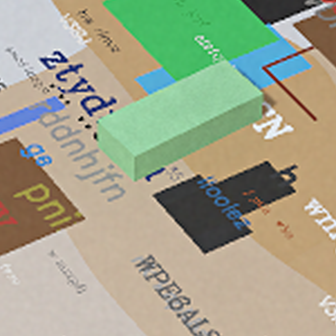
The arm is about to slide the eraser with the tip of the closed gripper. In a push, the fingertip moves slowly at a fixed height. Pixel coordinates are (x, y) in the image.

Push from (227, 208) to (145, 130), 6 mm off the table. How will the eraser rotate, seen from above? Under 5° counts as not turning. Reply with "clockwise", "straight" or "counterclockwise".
clockwise
